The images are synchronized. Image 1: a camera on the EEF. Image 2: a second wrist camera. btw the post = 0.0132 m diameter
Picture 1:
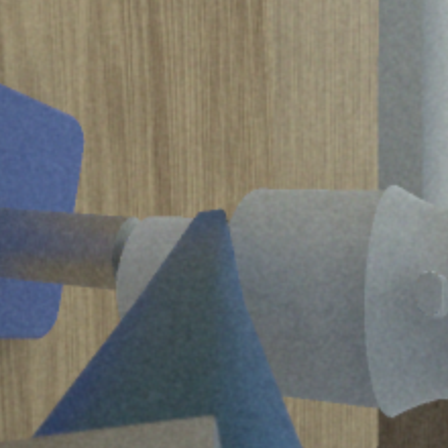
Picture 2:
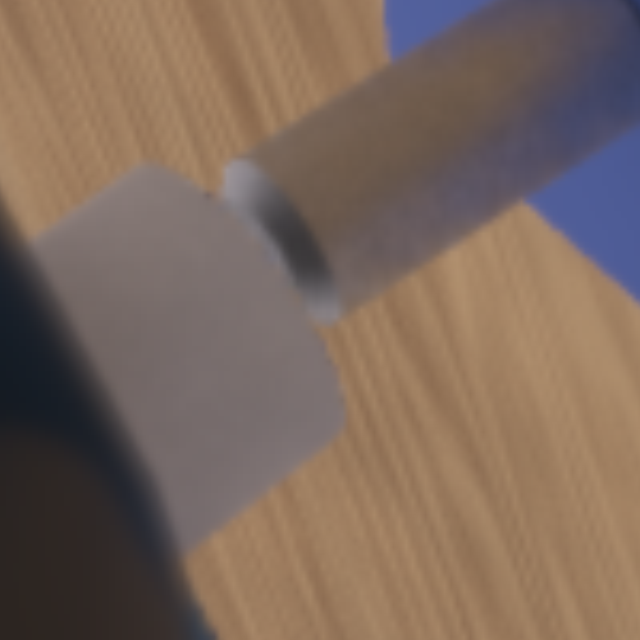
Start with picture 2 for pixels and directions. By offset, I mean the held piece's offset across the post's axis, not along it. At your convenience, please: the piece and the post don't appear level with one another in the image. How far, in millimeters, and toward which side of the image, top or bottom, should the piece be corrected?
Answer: Toward the top, 2 mm
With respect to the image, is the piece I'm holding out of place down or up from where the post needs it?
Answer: down
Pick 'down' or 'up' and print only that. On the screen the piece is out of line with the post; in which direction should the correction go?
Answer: up
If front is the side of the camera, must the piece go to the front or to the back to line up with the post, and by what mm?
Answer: To the back, 6 mm.
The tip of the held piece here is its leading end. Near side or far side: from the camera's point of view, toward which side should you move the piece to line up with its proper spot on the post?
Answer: Far side
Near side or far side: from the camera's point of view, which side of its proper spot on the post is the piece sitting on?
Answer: Near side
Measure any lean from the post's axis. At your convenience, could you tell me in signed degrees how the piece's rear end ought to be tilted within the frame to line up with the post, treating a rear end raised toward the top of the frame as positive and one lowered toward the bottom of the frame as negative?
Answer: +4°
